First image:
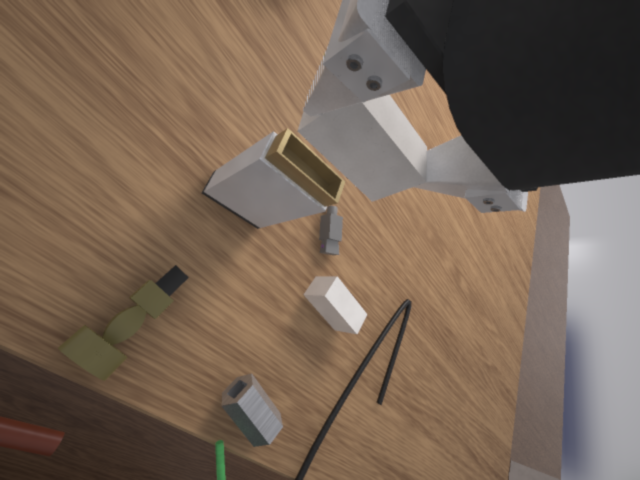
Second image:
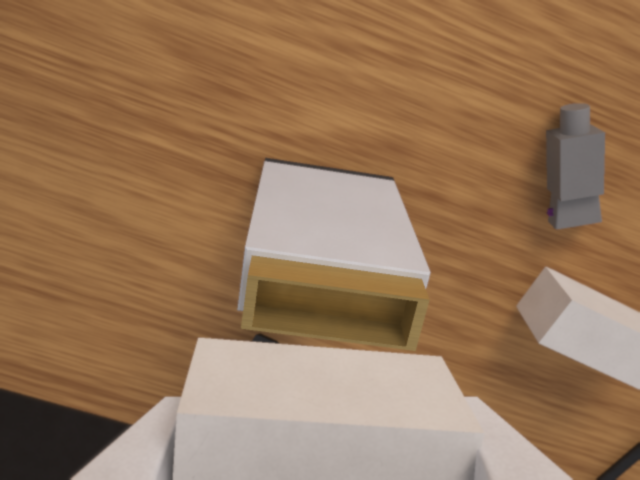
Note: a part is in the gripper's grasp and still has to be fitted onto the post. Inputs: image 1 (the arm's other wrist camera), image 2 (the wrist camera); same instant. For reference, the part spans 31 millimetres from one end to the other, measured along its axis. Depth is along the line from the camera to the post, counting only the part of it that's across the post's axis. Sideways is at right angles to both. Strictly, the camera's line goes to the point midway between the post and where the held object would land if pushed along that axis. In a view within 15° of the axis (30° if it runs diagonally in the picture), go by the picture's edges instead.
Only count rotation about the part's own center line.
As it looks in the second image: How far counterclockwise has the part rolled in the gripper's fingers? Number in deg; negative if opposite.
-7
